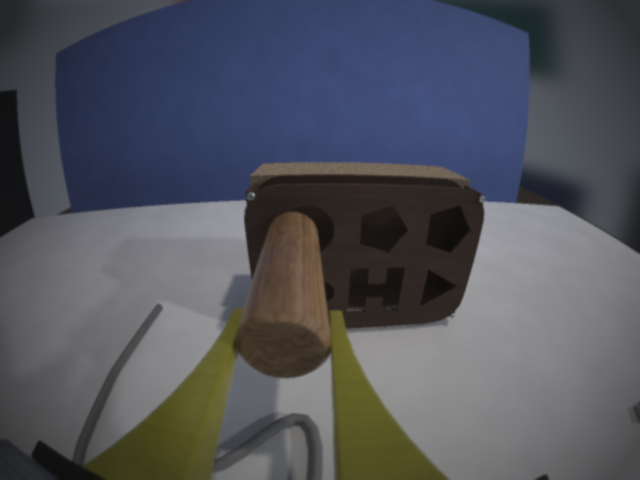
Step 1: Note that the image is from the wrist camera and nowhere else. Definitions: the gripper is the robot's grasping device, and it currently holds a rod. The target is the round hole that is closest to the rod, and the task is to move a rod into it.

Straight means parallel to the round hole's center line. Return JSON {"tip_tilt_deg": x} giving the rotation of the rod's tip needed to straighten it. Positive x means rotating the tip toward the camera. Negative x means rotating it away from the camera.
{"tip_tilt_deg": 2}

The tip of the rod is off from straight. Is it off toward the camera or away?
away

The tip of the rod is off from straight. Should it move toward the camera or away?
toward

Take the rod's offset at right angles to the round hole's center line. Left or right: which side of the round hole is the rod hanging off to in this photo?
left

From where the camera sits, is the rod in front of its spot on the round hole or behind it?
behind

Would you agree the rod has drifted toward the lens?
No
